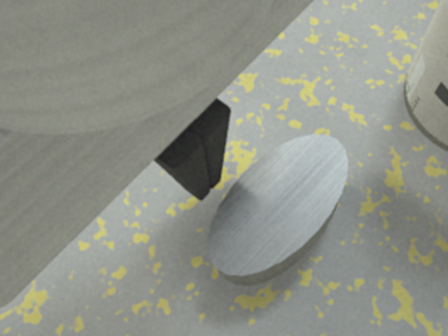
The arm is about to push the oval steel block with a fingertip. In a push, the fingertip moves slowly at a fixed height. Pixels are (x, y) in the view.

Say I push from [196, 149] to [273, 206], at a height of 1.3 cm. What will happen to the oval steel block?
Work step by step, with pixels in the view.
In the view, it goes mostly right.
The center of mass is at [280, 210].
The push's line passes through the center of mass.
Pushing right, through the center of mass, slides it with almost no turn.
Answer: It slides along with almost no turn.
